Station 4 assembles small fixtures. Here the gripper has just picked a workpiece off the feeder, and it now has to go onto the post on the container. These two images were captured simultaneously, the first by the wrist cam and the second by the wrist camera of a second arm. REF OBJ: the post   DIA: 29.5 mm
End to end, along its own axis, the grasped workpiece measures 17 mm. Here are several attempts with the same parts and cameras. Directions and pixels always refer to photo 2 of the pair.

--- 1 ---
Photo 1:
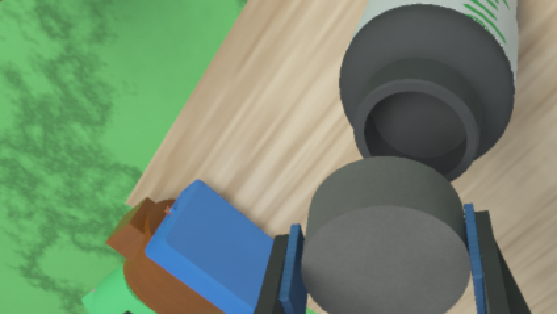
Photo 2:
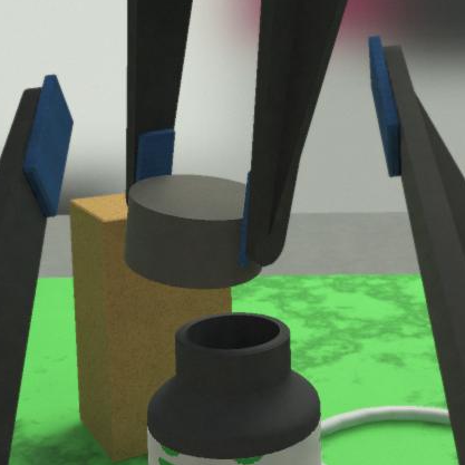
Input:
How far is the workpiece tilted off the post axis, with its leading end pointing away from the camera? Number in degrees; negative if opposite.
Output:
7
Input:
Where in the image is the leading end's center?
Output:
(193, 260)

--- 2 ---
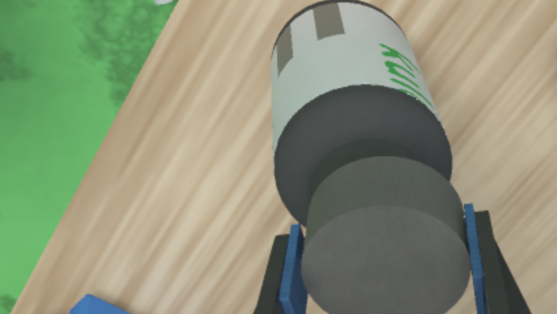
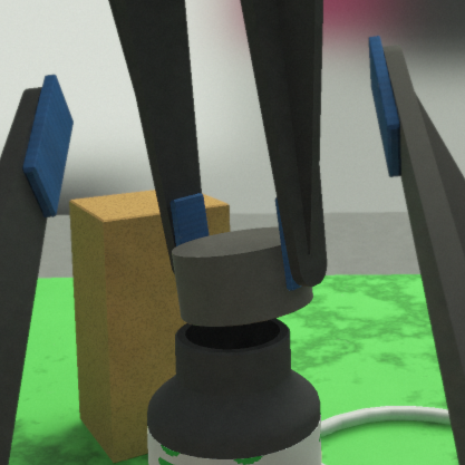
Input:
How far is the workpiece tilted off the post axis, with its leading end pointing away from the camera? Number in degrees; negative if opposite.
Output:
-5
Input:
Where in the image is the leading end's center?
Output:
(247, 306)

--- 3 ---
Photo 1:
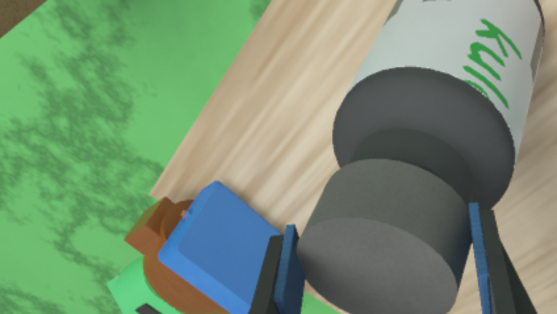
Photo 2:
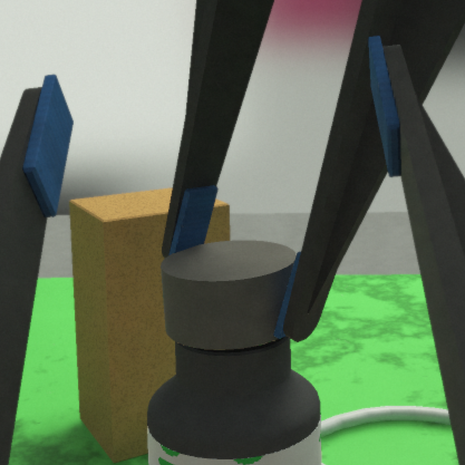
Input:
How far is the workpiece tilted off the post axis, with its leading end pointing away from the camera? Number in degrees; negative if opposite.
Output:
1
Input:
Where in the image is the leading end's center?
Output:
(233, 323)
